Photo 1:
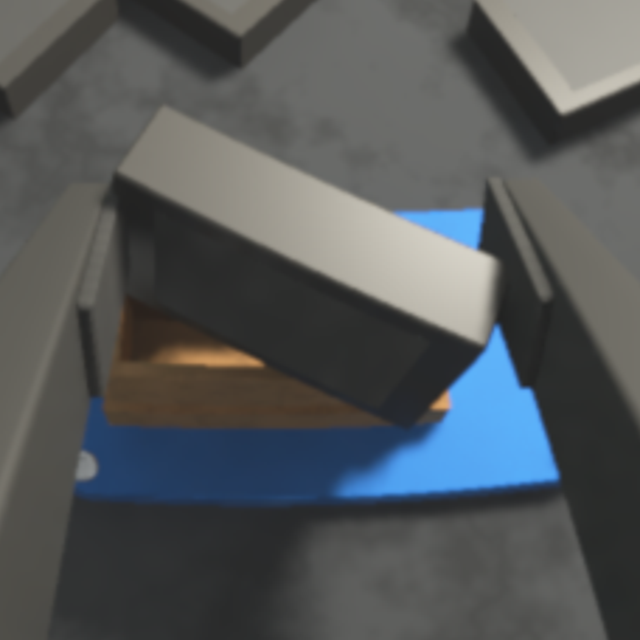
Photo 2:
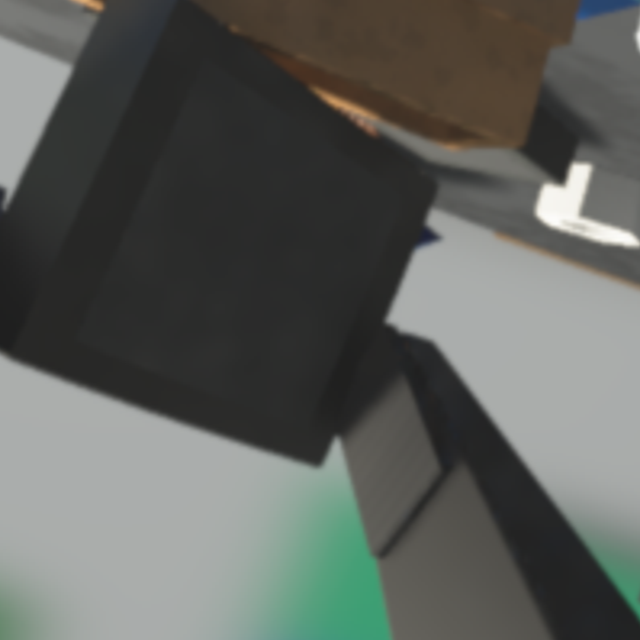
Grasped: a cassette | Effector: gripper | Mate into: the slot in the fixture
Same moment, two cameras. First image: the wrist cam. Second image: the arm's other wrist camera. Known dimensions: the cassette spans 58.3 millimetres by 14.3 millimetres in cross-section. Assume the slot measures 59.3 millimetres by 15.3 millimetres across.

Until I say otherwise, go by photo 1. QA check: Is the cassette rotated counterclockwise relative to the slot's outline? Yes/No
No
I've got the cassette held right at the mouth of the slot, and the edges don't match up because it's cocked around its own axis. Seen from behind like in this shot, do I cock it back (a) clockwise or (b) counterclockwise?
b
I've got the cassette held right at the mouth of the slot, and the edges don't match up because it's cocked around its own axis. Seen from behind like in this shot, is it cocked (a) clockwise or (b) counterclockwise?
a
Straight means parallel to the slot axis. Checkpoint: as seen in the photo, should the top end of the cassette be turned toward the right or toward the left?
left
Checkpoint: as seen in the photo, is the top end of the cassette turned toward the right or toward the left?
right
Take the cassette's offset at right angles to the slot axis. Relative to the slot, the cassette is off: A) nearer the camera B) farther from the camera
A
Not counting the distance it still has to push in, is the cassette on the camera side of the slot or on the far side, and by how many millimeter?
On the camera side, 2.7 mm.
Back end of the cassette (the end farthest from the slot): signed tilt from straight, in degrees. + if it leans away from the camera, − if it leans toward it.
-3°
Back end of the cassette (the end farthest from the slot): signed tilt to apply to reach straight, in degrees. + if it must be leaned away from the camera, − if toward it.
3°
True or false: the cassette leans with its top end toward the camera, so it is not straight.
True
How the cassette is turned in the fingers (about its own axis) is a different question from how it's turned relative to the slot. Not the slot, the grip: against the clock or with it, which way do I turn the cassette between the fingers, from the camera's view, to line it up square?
against
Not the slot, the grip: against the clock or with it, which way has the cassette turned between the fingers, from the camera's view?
with
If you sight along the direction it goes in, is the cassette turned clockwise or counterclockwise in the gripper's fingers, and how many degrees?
Clockwise, 27 degrees
